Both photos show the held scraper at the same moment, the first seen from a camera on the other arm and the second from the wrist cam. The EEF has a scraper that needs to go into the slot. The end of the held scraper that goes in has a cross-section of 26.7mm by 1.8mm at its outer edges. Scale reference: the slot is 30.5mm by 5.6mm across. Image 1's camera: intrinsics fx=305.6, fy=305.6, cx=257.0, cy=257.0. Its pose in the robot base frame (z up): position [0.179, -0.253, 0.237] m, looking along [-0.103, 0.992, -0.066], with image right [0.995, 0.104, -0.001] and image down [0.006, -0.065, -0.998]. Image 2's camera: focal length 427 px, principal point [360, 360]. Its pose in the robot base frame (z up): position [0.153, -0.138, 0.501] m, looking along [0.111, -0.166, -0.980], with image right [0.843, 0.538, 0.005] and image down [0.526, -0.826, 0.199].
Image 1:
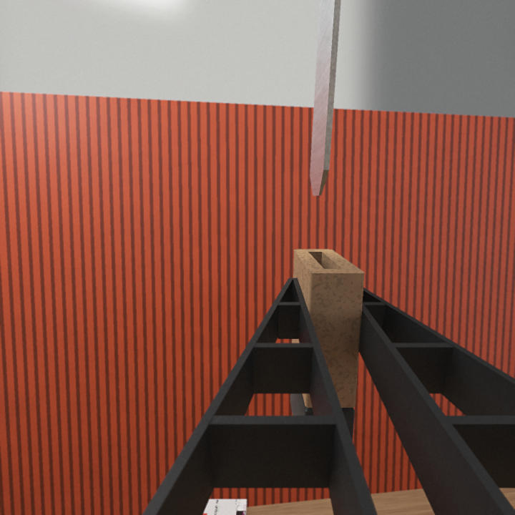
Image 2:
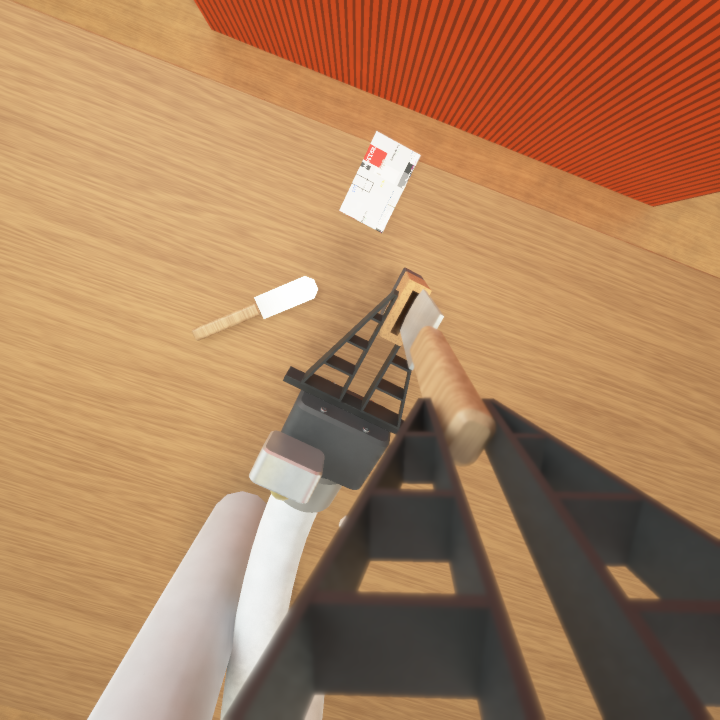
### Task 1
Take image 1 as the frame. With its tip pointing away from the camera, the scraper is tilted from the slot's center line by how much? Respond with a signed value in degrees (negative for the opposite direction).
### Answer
-0.4

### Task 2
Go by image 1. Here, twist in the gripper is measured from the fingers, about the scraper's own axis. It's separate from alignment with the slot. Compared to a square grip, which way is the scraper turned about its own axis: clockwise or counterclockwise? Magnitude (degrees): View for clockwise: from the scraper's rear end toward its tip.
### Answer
Clockwise, 26.6 degrees

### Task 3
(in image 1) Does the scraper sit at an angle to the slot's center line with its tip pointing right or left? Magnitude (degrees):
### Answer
Left, 1.5 degrees

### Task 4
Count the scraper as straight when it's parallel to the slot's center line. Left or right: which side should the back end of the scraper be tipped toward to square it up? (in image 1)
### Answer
Left

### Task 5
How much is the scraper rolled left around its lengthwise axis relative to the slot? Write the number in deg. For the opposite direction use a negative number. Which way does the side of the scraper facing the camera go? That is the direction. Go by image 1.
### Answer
0.3

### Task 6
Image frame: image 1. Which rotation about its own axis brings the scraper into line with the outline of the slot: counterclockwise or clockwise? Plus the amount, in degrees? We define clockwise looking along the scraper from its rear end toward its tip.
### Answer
Counterclockwise, 0.3 degrees

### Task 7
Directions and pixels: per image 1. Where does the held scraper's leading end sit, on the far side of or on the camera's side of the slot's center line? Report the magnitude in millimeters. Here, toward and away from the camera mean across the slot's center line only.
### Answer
Far side, 7.8 mm

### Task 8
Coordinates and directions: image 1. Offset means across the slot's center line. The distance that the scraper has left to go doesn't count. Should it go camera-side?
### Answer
Yes.
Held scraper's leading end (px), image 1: [316, 195]
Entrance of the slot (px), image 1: [322, 259]
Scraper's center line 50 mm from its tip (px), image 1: [326, 43]
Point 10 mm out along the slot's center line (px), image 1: [324, 231]
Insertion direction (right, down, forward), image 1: [0.00, 0.98, 0.19]
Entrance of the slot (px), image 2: [405, 313]
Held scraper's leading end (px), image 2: [411, 307]
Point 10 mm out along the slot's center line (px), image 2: [405, 316]
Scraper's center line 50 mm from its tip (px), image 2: [420, 329]
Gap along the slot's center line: 22.1 mm
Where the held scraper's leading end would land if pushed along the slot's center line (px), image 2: [409, 301]
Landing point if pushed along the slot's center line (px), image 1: [314, 254]

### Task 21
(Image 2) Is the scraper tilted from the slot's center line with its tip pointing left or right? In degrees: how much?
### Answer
Left, 1.4 degrees

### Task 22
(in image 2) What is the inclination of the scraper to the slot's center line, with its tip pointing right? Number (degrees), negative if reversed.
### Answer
-1.4
